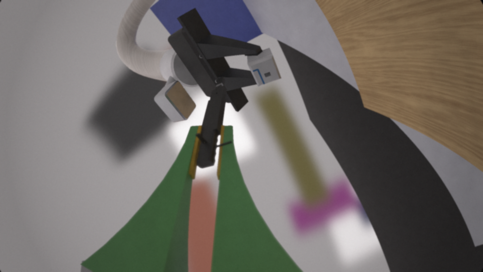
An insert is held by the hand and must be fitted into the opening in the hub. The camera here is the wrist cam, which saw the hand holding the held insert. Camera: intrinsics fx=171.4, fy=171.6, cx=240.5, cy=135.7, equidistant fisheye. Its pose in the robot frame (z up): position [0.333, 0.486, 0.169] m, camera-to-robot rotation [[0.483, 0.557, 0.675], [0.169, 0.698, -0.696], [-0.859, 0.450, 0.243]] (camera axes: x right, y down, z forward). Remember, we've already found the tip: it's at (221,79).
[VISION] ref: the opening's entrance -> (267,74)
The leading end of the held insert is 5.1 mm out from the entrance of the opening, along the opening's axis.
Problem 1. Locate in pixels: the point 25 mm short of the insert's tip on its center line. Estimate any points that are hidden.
(217,99)
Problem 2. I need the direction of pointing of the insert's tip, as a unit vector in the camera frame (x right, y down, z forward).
[0.01, -0.73, 0.68]
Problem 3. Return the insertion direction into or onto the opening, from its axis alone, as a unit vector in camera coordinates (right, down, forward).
[0.01, -0.73, 0.68]
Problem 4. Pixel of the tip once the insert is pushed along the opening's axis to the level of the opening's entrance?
(222,75)
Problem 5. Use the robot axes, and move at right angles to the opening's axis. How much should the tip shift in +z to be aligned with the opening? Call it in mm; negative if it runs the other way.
-28.2
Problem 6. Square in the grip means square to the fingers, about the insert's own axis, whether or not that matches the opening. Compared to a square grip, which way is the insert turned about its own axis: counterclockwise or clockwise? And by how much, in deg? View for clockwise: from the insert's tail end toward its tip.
Unclear from this view: probably between 12° counterclockwise and 58° counterclockwise. I'd look again from closer, or from another side.
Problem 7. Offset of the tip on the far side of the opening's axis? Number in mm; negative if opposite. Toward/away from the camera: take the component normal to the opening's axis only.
+0.5
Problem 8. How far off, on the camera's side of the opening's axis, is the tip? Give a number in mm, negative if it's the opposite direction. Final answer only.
-0.5
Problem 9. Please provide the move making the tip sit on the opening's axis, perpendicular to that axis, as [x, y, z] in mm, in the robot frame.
[14.4, 5.9, -28.2]
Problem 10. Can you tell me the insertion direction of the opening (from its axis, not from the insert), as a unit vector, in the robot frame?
[0.06, -0.98, -0.18]
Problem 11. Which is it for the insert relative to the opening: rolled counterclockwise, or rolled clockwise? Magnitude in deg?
Unclear from this view: somewhere between 18° clockwise and 28° counterclockwise. A closer look or another angle would help.
